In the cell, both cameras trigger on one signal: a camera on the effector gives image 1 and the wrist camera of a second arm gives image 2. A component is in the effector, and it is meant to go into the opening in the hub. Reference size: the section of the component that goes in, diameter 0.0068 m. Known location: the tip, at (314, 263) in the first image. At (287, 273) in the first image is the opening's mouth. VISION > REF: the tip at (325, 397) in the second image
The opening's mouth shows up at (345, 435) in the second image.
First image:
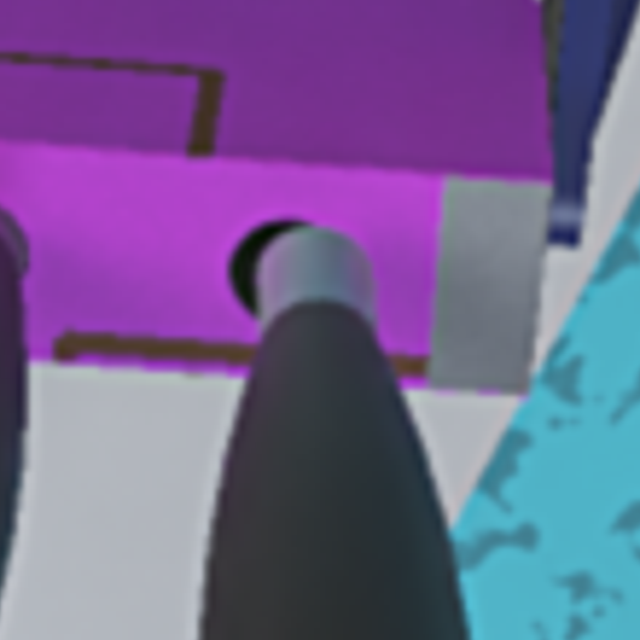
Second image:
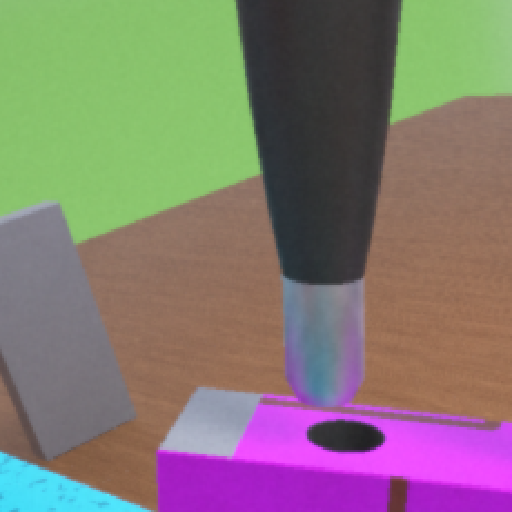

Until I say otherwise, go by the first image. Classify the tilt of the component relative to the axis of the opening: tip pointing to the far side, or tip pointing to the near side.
near side
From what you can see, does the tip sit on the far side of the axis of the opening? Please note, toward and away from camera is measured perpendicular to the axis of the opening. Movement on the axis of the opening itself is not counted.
no
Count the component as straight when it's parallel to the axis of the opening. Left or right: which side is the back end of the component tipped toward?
Right
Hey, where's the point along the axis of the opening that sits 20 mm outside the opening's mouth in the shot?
(272, 427)
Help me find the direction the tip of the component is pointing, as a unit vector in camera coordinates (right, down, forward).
[-0.05, -0.59, 0.81]
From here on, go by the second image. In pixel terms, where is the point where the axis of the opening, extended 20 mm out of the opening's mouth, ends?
(357, 216)
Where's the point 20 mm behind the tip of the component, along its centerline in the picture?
(321, 158)
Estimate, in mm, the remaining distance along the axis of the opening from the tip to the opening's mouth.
5 mm
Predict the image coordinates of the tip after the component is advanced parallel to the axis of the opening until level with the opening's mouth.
(323, 447)
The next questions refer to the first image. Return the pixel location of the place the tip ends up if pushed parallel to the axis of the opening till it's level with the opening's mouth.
(317, 229)
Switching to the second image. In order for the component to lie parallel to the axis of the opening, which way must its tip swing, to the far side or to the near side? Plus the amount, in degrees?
2° to the far side
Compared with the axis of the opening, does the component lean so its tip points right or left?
right
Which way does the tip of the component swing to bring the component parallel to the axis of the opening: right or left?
left
